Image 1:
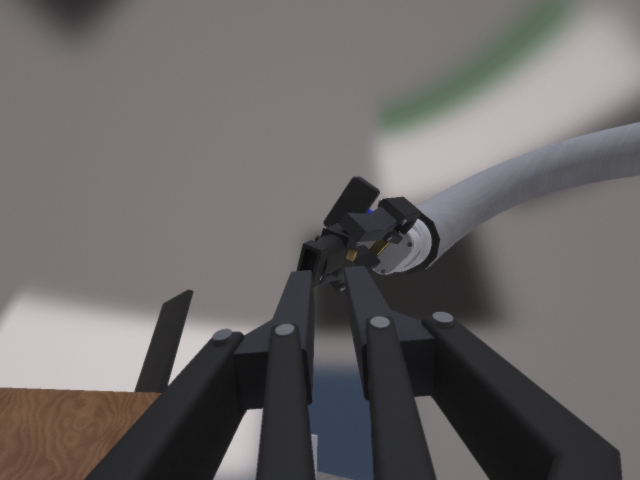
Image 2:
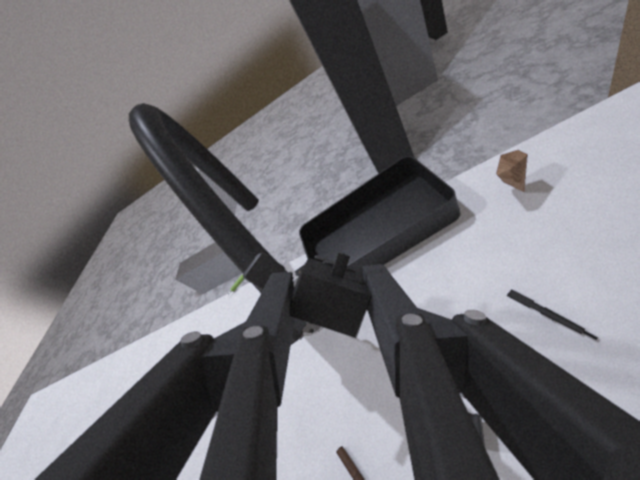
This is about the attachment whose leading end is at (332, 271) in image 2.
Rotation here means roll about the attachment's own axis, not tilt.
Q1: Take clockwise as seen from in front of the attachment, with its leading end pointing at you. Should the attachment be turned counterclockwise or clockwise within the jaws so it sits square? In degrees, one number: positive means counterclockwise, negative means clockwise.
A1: -23
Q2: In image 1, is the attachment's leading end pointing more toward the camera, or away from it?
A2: toward
